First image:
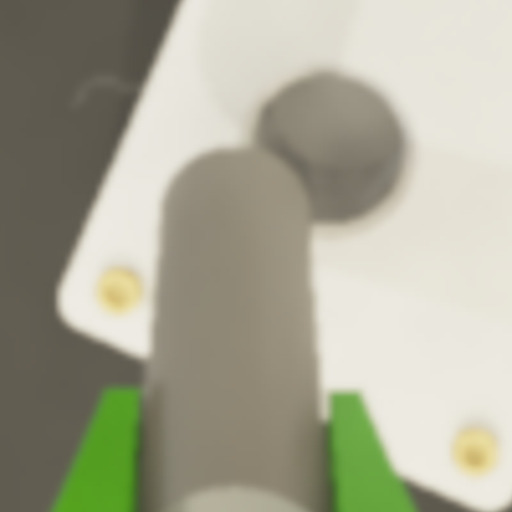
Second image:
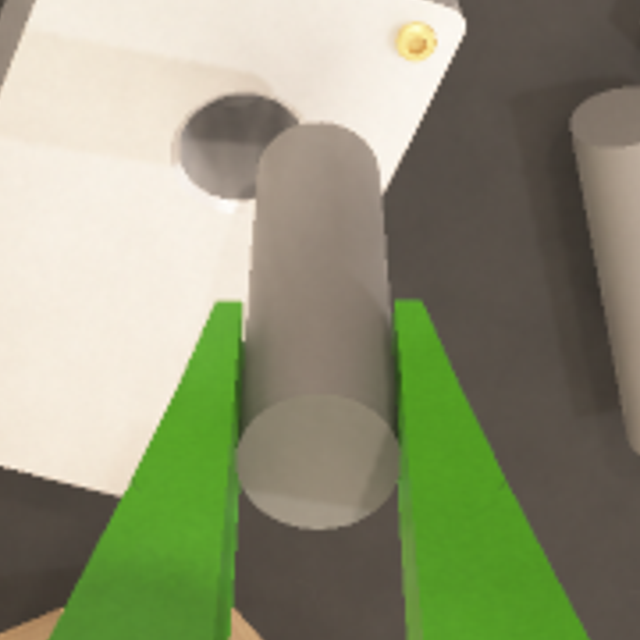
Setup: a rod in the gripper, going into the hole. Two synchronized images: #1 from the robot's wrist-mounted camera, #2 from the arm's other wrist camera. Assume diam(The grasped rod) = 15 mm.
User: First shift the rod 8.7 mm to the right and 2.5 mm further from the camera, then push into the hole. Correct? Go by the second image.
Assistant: Not yet. That move goes the wrong way. Tilt the rod's back end 5.0° to the right and 9.6° further from the camera, pivoting on its leading end. Move the rod 8.7 mm to the left and 2.5 mm further from the camera. Then slide it straight in.
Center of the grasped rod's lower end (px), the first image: (234, 215)
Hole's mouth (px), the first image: (327, 151)
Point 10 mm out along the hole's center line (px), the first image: (320, 176)
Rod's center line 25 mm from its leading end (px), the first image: (234, 335)
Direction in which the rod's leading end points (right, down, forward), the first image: [0.00, -0.24, 0.97]
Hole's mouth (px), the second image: (242, 153)
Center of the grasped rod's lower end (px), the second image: (318, 178)
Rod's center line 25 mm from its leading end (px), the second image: (318, 274)
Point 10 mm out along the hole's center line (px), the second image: (249, 197)
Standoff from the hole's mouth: 12.2 mm
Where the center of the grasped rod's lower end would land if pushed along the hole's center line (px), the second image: (308, 125)
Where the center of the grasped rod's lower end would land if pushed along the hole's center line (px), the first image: (247, 184)
